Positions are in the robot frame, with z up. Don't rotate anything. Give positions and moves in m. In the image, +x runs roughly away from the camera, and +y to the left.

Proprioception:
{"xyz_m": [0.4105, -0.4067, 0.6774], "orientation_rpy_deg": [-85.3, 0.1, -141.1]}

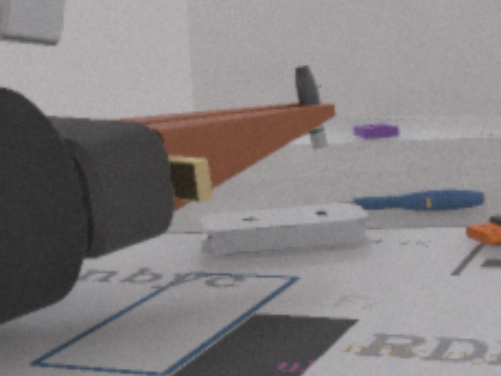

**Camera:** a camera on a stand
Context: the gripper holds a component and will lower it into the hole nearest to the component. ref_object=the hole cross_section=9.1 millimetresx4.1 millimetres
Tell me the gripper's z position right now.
0.6774
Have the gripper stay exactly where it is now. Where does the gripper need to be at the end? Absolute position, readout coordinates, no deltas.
[0.4105, -0.4067, 0.6774]
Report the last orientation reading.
[-85.3, 0.1, -141.1]
